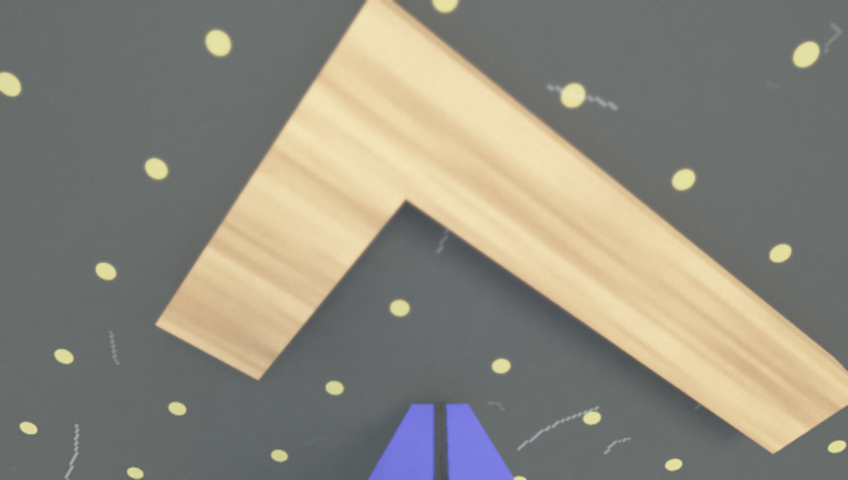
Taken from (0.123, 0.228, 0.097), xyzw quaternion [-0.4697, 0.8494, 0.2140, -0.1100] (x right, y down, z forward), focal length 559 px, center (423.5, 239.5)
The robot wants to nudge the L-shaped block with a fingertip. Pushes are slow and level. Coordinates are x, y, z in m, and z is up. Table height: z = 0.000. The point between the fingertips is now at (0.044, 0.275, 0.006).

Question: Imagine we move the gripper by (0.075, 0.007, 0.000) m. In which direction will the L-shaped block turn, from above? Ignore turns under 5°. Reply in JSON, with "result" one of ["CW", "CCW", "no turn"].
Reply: {"result": "CW"}

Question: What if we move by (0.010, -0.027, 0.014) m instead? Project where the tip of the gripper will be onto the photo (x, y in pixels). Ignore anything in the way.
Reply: (538, 381)

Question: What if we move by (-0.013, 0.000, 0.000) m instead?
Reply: (468, 450)
